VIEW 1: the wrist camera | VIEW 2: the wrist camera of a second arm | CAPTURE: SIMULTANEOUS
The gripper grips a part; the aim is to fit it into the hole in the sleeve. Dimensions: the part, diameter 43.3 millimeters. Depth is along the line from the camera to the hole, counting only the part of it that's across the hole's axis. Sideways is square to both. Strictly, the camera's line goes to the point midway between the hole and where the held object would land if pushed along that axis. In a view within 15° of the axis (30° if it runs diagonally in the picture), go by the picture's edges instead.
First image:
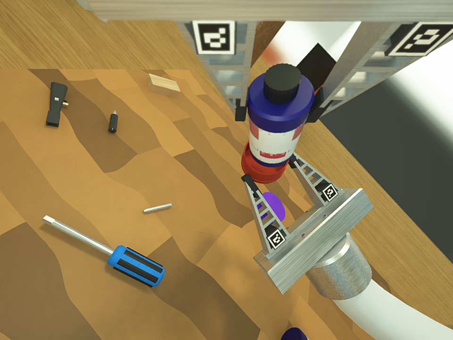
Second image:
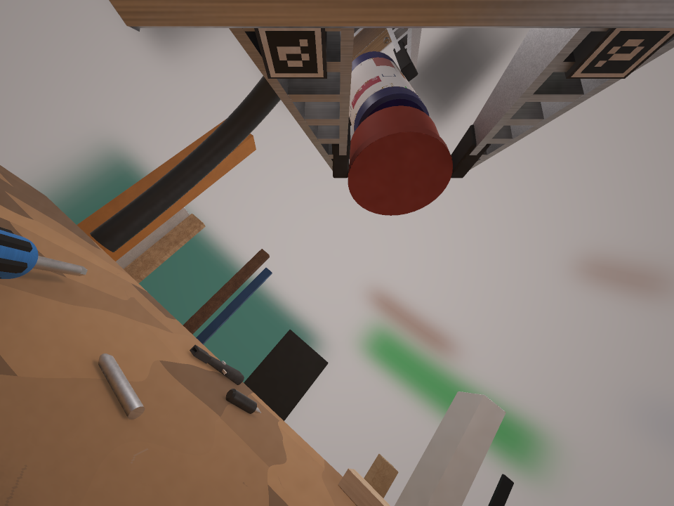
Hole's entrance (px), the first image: [266, 153]
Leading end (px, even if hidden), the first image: [271, 148]
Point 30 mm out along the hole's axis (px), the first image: [272, 138]
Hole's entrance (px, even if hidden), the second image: [392, 149]
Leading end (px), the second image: [393, 134]
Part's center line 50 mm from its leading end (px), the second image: [377, 99]
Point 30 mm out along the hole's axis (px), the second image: [386, 120]
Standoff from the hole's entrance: 11.6 mm
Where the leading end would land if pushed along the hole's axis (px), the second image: [396, 146]
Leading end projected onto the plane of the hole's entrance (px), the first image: [269, 153]
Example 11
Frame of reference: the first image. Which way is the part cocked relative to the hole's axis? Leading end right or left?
Right
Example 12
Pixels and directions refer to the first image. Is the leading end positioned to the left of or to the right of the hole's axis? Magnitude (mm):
Right, 2.4 mm
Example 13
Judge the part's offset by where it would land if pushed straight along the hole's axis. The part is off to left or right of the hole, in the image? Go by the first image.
Right
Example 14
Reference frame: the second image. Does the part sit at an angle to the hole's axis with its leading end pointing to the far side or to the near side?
Near side
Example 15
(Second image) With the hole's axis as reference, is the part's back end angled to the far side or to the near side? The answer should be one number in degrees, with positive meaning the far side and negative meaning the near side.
2
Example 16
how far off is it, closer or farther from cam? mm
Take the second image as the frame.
closer, 1.3 mm
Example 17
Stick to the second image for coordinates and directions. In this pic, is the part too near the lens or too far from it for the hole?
Too near
